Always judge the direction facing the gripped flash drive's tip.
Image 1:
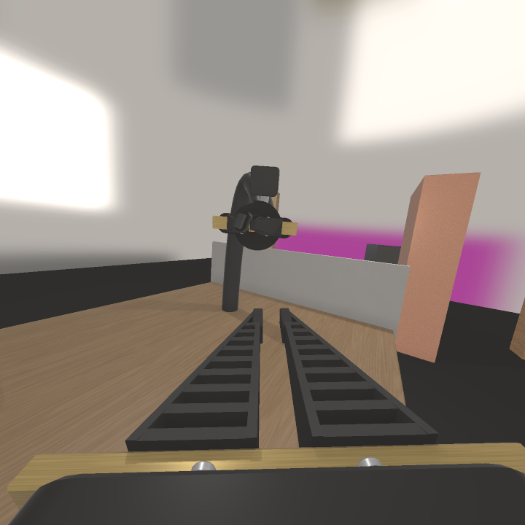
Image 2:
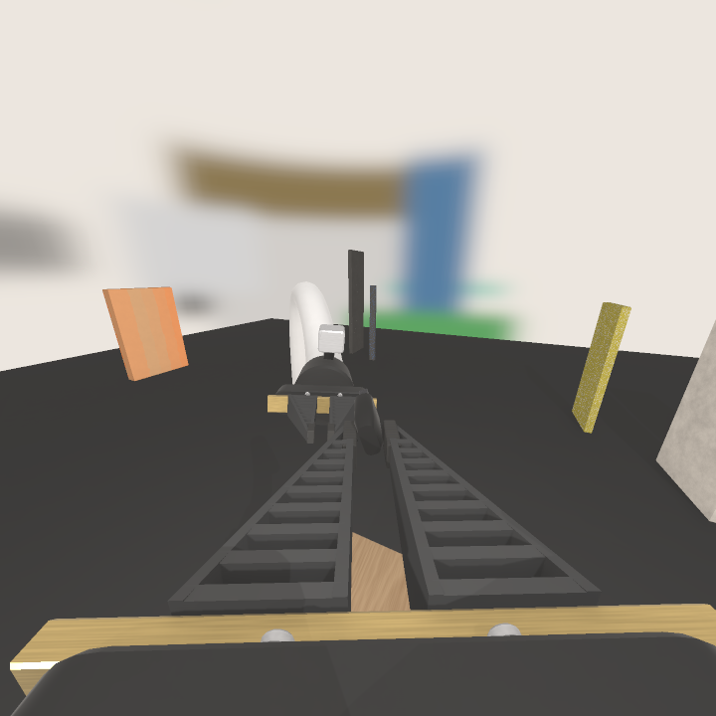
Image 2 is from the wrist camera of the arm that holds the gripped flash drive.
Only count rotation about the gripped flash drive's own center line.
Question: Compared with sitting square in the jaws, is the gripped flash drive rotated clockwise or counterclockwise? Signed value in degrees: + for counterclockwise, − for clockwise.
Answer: -18

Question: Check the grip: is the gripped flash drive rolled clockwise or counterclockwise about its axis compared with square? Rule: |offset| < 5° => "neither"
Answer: Clockwise
